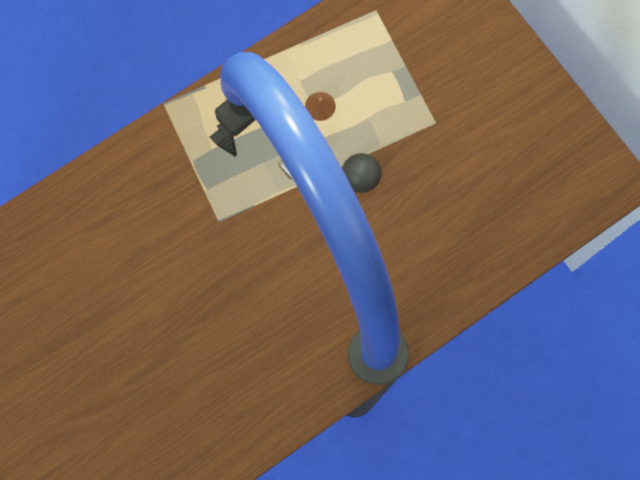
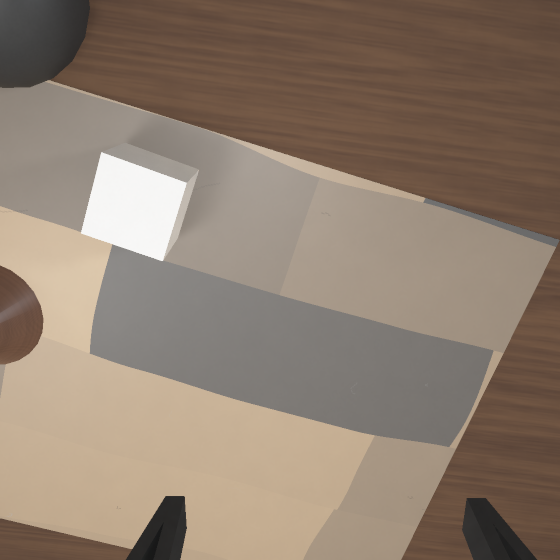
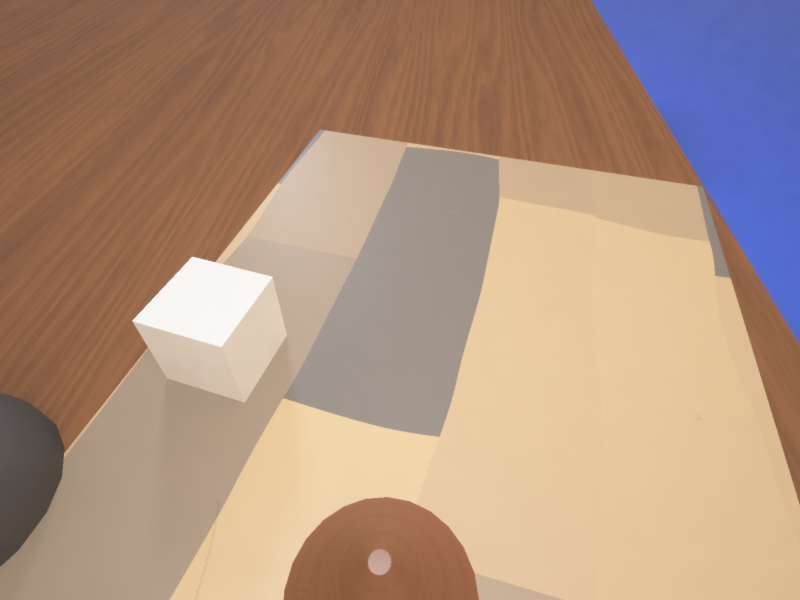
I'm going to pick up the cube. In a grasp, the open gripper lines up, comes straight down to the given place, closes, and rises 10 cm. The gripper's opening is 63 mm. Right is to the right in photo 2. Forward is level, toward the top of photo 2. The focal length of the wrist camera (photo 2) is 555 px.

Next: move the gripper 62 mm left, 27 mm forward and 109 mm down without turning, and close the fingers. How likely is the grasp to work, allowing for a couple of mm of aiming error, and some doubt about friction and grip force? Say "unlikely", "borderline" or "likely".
unlikely

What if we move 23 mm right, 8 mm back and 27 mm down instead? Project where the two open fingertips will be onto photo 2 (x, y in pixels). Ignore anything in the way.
(284, 465) and (513, 466)

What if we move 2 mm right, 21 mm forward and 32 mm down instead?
(207, 360) and (443, 362)

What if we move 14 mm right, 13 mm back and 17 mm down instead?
(254, 506) and (494, 507)

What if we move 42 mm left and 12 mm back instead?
(8, 551) and (277, 553)
